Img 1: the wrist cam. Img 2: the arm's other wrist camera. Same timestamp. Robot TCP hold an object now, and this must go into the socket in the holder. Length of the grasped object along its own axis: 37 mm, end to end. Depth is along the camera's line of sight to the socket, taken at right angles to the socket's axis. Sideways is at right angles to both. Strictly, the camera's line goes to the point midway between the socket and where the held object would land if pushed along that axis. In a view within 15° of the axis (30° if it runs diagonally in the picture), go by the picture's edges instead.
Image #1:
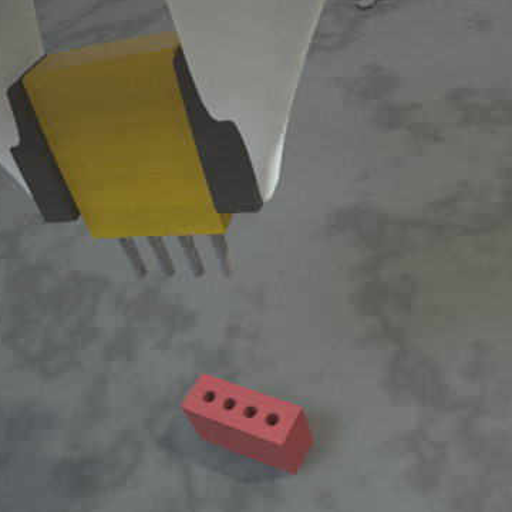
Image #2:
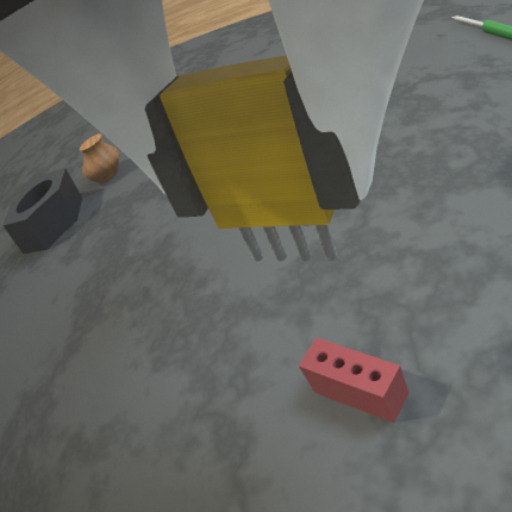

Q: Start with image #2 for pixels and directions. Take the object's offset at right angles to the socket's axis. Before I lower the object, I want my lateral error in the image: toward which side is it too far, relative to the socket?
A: The left.
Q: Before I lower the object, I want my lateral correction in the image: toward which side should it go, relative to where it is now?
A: The right.
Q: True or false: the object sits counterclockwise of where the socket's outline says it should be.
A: True.
